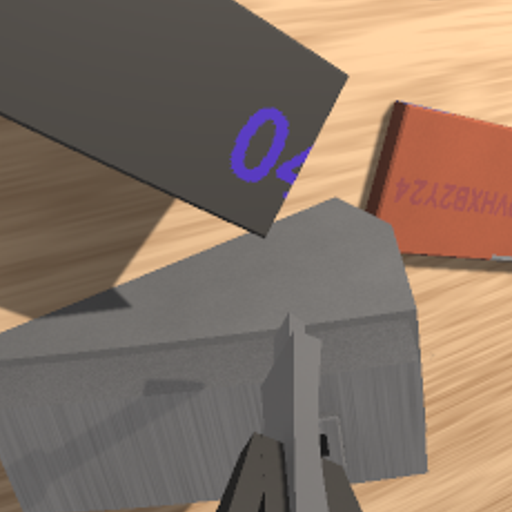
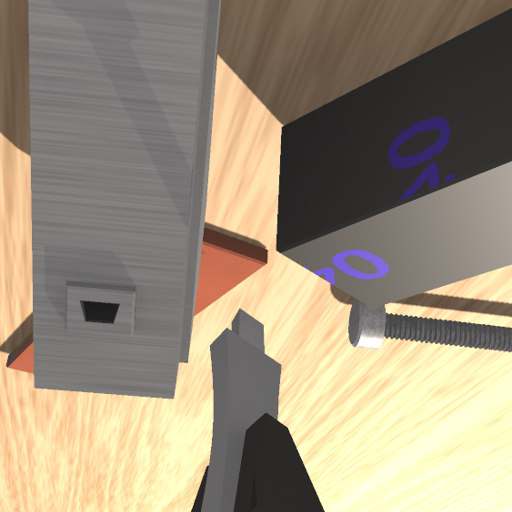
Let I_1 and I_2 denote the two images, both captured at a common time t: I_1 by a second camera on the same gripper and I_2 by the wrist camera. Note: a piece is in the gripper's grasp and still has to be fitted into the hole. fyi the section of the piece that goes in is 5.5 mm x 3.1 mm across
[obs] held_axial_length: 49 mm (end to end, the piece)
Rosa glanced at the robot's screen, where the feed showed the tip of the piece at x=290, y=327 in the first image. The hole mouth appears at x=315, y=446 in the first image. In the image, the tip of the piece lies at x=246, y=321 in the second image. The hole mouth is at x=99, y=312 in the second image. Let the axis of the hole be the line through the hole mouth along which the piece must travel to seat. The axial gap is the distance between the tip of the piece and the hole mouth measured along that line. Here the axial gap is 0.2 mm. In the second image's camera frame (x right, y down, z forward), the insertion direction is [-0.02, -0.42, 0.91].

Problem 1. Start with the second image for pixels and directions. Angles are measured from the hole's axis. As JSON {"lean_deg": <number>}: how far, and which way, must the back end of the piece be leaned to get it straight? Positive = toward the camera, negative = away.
{"lean_deg": -2}

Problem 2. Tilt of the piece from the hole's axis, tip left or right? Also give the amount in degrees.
0 deg

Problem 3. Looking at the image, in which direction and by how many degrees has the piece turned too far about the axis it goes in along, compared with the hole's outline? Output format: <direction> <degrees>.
clockwise 34
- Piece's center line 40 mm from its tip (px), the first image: x=291, y=505
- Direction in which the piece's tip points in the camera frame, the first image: [-0.03, -0.39, 0.92]
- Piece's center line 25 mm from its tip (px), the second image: x=245, y=415
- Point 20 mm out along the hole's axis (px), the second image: x=75, y=386
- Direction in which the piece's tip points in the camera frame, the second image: [-0.03, -0.39, 0.92]
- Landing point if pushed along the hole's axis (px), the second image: x=246, y=321
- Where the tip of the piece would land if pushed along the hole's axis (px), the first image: x=290, y=326
